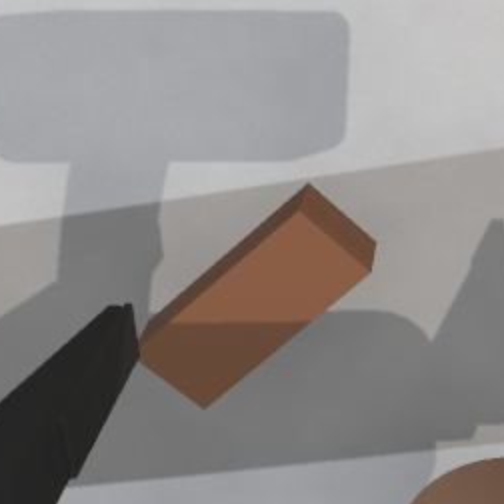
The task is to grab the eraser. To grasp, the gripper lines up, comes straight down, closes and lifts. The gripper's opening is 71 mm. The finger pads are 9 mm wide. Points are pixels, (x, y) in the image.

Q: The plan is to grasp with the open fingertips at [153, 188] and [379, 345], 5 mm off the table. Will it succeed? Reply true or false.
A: true
